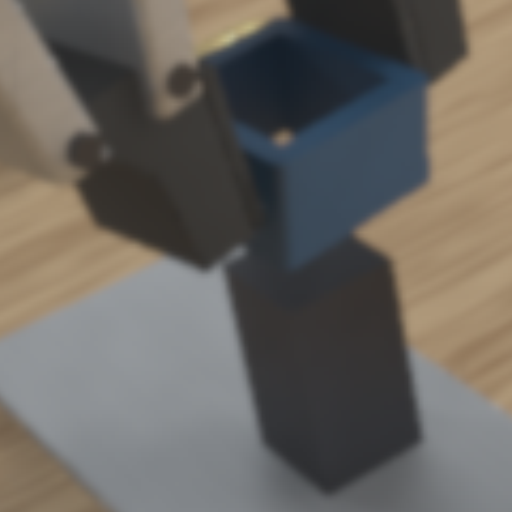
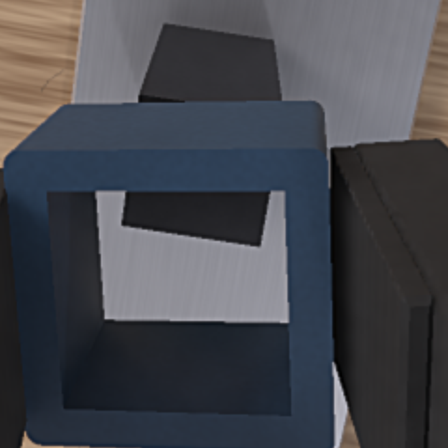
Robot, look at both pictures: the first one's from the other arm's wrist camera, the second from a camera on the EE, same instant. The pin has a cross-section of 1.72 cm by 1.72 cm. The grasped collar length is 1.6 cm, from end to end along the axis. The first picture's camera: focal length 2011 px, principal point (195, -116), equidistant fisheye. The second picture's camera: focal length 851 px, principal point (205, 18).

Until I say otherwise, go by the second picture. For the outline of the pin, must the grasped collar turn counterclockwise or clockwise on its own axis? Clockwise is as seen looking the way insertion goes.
clockwise
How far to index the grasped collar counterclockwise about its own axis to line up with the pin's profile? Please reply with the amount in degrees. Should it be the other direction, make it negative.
-11.5
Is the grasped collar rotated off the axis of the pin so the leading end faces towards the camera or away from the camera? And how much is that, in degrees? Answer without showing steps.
away, 4.9°
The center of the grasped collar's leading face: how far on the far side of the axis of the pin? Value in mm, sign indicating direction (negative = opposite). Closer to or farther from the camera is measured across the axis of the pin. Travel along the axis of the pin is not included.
1.6
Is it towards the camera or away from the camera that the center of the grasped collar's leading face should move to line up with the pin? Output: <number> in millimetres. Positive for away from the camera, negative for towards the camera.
-1.6
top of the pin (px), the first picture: (306, 261)
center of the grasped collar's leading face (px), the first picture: (286, 189)
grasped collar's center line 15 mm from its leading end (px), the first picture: (280, 93)
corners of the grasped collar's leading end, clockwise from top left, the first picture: (138, 196), (284, 113), (434, 181), (288, 275)
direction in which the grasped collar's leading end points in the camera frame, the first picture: [0.07, 0.91, 0.41]
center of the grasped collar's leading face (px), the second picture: (193, 230)
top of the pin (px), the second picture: (200, 172)
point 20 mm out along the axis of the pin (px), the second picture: (191, 260)
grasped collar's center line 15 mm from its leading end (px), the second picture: (171, 297)
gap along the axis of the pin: 11.2 mm
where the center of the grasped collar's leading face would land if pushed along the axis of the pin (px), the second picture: (198, 184)
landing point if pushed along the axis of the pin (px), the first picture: (299, 257)
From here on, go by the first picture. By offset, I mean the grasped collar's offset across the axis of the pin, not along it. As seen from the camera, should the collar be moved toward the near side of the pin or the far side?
near
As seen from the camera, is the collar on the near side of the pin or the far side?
far
